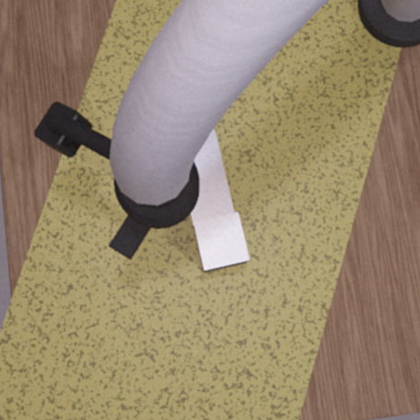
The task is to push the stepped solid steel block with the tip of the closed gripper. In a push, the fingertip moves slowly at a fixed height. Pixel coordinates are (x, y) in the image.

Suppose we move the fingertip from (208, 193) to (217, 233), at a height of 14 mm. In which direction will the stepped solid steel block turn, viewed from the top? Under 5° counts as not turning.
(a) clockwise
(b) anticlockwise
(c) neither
c

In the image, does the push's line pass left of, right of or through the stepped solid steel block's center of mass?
Through it

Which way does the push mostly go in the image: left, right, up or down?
down
